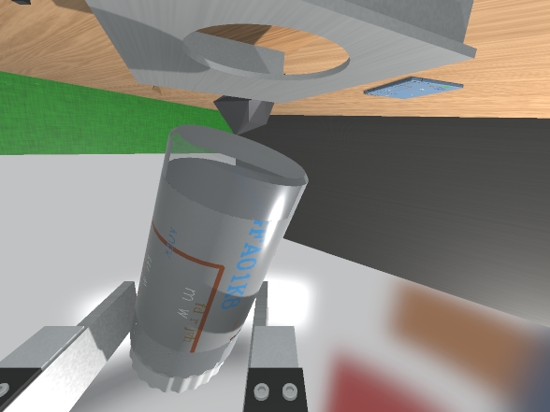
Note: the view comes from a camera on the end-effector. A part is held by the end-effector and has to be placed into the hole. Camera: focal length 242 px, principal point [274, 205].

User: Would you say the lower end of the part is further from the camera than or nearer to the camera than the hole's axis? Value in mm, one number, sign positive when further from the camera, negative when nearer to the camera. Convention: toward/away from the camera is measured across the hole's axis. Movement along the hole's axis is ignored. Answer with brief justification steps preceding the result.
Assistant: Leading end at [245, 149], hole at [267, 60]
Gap along the axis ≈ 31.4 mm
Pushed straight in, it lands at [249, 61]
Its miss has a component of 1.9 px further from the camera
Scale that way ≈ 0.84 px/mm
Offset = 1.9 / 0.84 = 2.3 mm
Final answer: 2.3
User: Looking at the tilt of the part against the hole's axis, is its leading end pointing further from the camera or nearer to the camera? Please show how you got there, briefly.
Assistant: If it were straight, the part would be seen about 93° from end-on
It's seen about 102° from end-on
Its back end leans 102 - 93 = 9° further from the camera, so its leading end points nearer to the camera
Final answer: Nearer
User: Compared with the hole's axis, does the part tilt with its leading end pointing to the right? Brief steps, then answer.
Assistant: Leading end at [245, 149]
50 mm back along its center line: [212, 248]
If it were straight, that would be at [241, 262]
The difference has a component of 30.0 px to the left
At about 2.18 px/mm, that's 30.0 / 2.18 = 13.8 mm
Its back end leans asin(13.8 / 50) = 16° that way, so its leading end points to the right
Final answer: Yes
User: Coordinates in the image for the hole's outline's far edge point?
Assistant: [264, 79]
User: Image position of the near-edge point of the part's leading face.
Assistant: [238, 165]
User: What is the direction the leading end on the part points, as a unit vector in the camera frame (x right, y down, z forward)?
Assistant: [0.35, -0.86, -0.37]
